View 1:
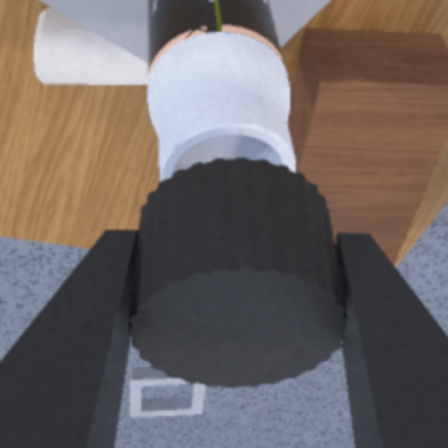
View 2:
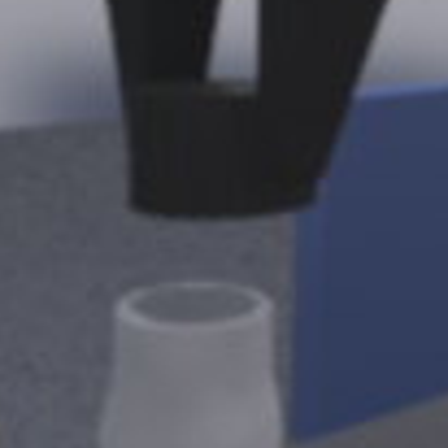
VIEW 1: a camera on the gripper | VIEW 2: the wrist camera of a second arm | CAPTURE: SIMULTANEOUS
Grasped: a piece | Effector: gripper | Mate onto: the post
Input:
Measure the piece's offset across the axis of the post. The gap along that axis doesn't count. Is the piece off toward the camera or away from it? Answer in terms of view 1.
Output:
toward

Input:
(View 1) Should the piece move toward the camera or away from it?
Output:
away

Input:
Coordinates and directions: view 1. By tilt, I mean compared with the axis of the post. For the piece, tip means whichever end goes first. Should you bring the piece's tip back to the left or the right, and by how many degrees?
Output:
The left, 4°
